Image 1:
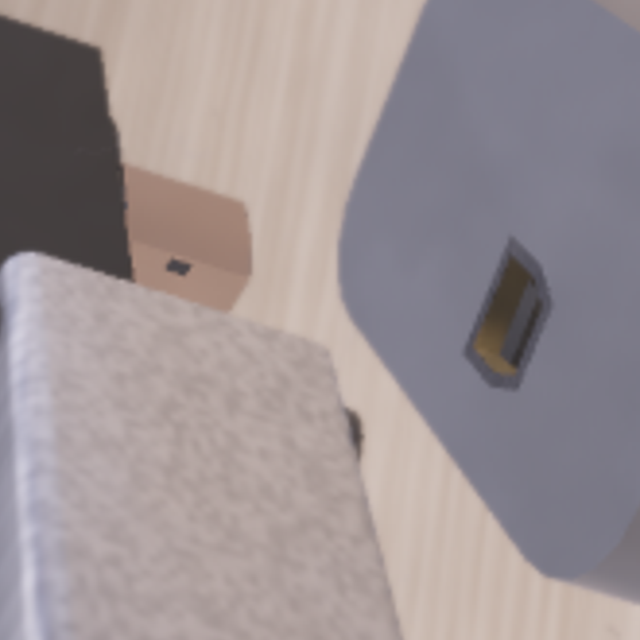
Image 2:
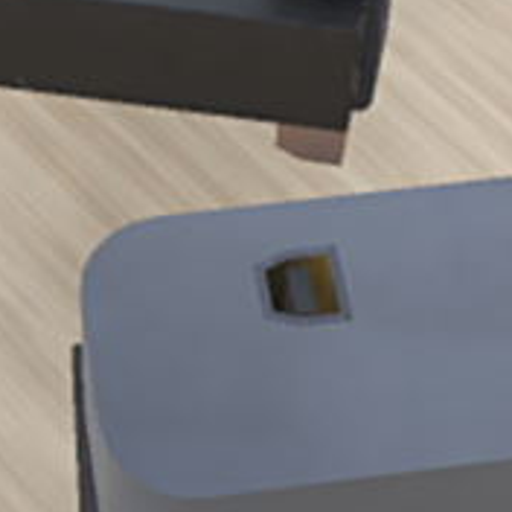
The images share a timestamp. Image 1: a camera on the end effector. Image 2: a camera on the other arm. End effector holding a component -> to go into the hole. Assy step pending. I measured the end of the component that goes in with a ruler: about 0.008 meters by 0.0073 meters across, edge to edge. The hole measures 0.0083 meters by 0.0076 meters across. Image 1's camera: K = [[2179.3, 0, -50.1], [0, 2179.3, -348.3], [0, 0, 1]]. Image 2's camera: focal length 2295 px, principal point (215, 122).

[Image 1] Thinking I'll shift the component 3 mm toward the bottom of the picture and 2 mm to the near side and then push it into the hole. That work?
No. That move goes the wrong way. Roll the component 20° counterclockwise, as seen from its back end. Shift the component 3 mm toward the top of the picture and 2 mm to the near side. Then guide it straight in.
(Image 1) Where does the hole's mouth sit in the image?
(510, 320)
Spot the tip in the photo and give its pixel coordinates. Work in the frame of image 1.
(230, 271)
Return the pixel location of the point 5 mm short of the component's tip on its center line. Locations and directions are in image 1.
(172, 252)
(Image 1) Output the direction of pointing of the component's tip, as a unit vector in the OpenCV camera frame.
[0.93, 0.34, 0.17]
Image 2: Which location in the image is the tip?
(313, 134)
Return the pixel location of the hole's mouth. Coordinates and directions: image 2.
(301, 287)
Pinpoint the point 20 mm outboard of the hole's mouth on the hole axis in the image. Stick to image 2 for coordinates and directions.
(310, 176)
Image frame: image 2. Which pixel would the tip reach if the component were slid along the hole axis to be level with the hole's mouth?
(303, 262)
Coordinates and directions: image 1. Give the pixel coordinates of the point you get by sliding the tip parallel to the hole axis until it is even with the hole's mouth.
(490, 354)
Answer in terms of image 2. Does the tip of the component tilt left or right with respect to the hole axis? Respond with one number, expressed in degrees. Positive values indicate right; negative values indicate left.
0
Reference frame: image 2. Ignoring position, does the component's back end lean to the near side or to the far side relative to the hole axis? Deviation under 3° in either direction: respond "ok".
ok
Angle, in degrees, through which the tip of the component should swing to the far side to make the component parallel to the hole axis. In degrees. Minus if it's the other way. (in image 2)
0
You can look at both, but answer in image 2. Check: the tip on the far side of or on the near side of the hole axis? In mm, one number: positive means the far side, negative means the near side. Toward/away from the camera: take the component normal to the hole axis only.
+3
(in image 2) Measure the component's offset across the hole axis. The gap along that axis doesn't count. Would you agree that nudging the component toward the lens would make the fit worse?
No
